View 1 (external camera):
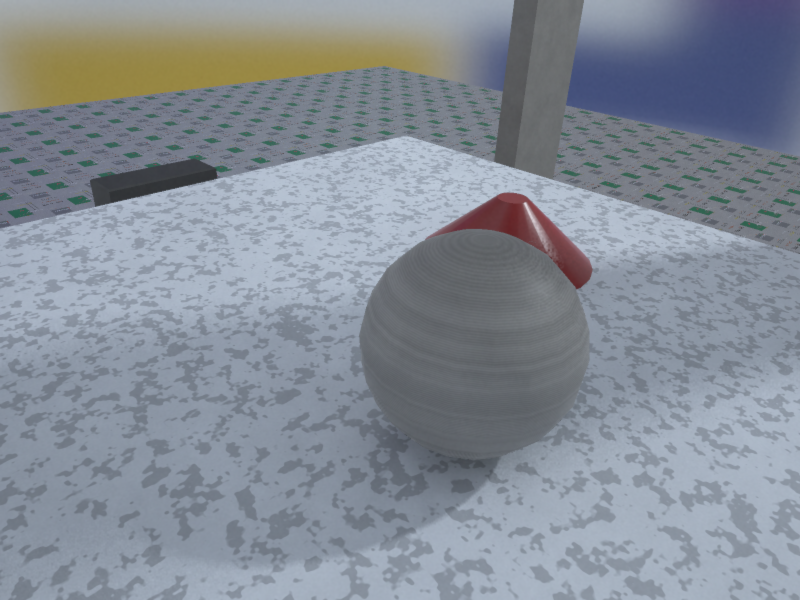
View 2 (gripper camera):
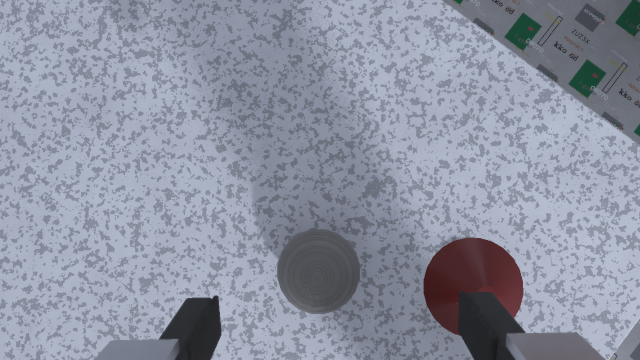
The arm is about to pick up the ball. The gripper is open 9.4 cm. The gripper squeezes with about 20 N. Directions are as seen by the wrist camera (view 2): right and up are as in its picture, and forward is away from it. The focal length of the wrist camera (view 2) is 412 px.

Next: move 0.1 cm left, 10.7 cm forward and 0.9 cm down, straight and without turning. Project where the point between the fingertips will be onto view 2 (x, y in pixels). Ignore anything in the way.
[329, 274]

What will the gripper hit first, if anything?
Nothing
